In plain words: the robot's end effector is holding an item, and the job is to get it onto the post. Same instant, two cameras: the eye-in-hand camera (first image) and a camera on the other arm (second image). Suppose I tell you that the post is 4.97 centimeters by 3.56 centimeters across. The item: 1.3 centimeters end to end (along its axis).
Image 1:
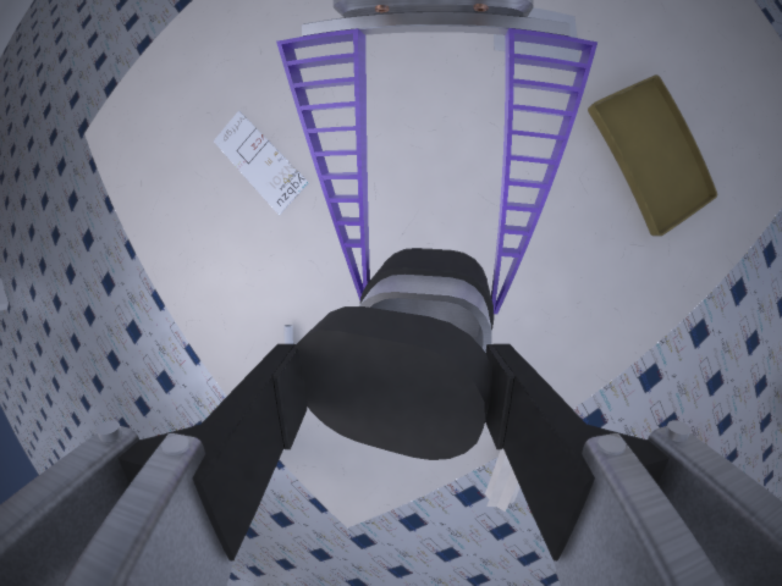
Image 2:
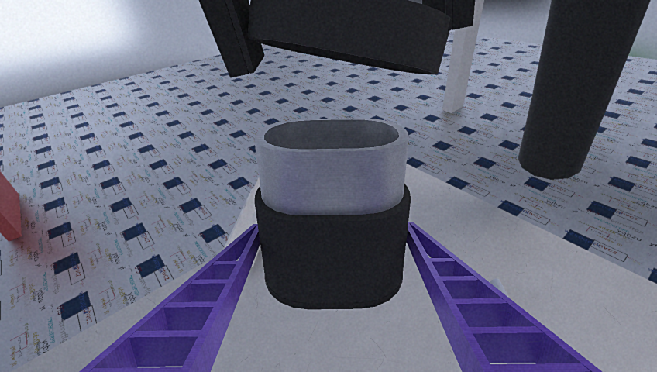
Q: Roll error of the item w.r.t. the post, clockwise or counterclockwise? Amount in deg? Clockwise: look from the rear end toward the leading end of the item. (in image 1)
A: Counterclockwise, 1.4°

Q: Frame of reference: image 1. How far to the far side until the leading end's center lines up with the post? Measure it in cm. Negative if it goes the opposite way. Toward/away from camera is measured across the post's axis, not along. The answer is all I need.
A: +0.09

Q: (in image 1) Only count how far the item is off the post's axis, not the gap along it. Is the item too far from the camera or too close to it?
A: Too close to the camera, by 0.9 mm.

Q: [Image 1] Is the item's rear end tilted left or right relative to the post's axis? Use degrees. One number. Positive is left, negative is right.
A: +9.4

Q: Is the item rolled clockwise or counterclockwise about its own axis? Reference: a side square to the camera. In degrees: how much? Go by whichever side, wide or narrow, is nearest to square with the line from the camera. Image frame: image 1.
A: Counterclockwise, 25.4°

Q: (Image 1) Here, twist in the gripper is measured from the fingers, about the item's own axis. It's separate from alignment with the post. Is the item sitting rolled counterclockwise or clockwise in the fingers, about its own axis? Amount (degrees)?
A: Counterclockwise, 2.7°

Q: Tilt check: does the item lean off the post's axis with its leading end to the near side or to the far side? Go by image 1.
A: Near side

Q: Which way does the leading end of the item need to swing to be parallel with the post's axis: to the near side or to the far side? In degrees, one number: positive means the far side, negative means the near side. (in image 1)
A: +9.7
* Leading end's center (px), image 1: (397, 372)
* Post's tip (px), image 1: (419, 342)
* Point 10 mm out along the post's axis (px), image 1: (416, 356)
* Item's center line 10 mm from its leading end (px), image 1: (384, 394)
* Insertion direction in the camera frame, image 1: [0.18, -0.32, 0.93]
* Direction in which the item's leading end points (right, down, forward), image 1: [0.36, -0.42, 0.83]
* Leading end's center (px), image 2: (343, 57)
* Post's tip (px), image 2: (331, 132)
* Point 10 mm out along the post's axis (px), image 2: (330, 101)
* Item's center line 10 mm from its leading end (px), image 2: (349, 20)
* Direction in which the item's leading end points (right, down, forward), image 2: [-0.17, 0.93, 0.32]
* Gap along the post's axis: 2.30 cm
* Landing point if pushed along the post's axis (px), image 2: (343, 133)
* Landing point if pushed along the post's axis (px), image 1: (408, 337)
